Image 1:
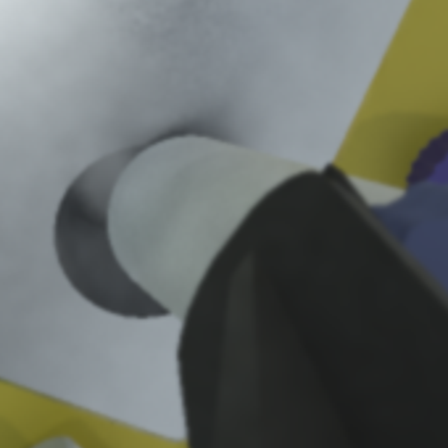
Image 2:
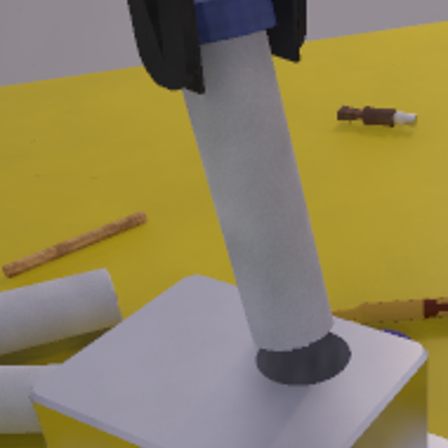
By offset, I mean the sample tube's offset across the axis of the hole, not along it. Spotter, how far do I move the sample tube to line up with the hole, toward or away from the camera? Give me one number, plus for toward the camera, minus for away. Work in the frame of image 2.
+7.3 mm

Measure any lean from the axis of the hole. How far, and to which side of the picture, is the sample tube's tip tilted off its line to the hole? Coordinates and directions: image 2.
8° to the right

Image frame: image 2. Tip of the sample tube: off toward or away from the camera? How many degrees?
Toward, 11°

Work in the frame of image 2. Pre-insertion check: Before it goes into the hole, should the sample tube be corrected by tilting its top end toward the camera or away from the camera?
Its top end should be tilted 11° toward the camera.

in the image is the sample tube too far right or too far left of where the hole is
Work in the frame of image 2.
too far left

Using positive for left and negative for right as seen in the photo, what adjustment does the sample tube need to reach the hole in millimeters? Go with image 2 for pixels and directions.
-2.3 mm
